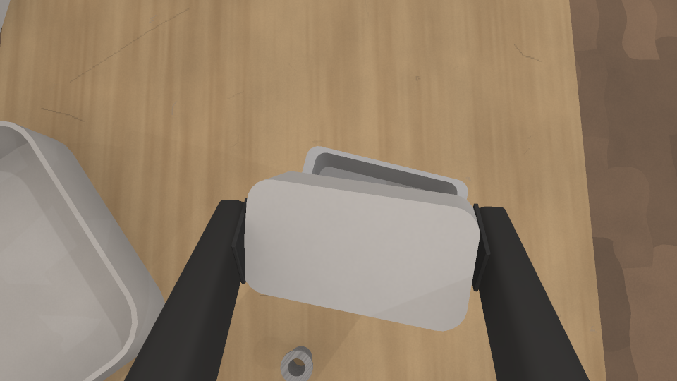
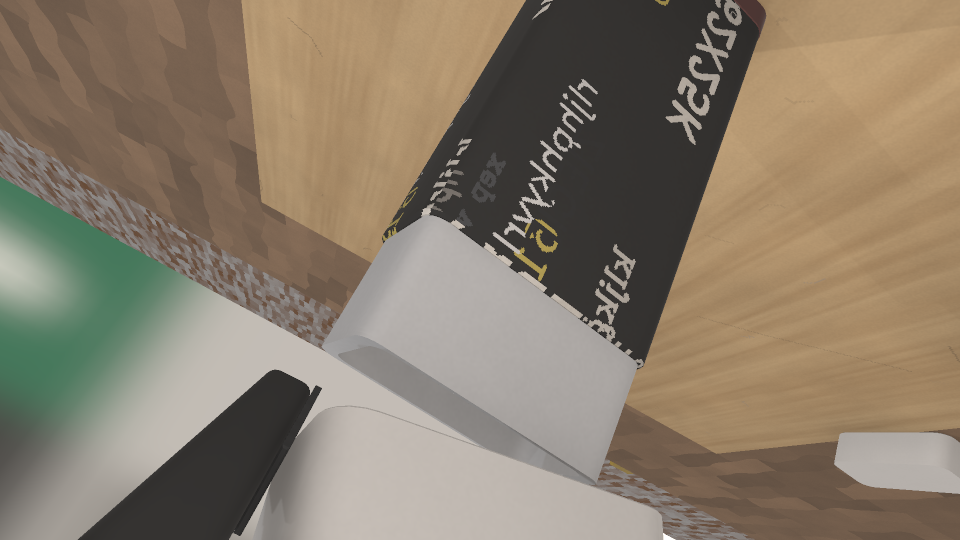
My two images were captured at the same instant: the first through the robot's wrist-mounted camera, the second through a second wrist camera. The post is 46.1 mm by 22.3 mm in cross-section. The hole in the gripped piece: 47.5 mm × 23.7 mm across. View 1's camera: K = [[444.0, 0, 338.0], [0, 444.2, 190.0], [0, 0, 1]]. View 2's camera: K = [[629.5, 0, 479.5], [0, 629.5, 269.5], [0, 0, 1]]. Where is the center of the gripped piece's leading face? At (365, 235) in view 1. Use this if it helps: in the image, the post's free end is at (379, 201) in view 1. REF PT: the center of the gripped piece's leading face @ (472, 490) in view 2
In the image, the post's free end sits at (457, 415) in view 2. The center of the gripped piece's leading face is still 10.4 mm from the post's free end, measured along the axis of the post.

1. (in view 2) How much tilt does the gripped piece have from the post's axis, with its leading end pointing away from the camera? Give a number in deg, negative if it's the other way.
15

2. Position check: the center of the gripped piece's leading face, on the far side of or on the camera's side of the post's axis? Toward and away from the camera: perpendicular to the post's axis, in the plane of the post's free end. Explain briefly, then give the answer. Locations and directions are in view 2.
Leading end at (472, 490), post at (457, 415)
Gap along the axis ≈ 10.4 mm
Pushed straight on, it lands at (501, 422)
Its miss has a component of 12.8 px towards the camera
Scale that way ≈ 1.47 px/mm
Offset = 12.8 / 1.47 = 8.7 mm
So: Camera's side

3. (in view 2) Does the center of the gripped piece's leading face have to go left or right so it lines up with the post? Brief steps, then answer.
Leading end at (472, 490), post at (457, 415)
Gap along the axis ≈ 10.4 mm
Pushed straight on, it lands at (501, 422)
Its miss has a component of 42.9 px right
Scale that way ≈ 6.54 px/mm
Offset = 42.9 / 6.54 = 6.6 mm
So: Left

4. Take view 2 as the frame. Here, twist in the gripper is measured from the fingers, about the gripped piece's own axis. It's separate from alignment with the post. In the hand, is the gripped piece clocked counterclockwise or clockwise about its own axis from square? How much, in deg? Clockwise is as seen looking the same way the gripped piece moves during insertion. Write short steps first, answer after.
Across its leading end, its midline runs from (298, 433) to (615, 536)
Square in the fingers, that would run from (293, 439) to (625, 533)
So it's rolled about 5° clockwise
So: Clockwise, 5°

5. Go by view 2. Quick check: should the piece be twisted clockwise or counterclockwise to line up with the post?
clockwise
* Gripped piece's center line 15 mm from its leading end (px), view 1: (352, 253)
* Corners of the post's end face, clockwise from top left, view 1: (309, 143), (470, 182), (453, 261), (289, 220)
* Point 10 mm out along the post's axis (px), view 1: (382, 196)
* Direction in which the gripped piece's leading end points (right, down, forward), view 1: [0.24, -0.16, 0.96]
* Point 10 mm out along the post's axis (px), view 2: (429, 474)
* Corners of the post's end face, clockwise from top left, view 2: (316, 346), (361, 332), (604, 486), (526, 474)
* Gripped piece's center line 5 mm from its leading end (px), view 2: (467, 526)
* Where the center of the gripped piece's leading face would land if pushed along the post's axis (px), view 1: (363, 237)

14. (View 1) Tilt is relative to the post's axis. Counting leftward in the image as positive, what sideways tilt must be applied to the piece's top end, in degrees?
-13°

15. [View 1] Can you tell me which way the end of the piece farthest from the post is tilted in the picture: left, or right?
Left
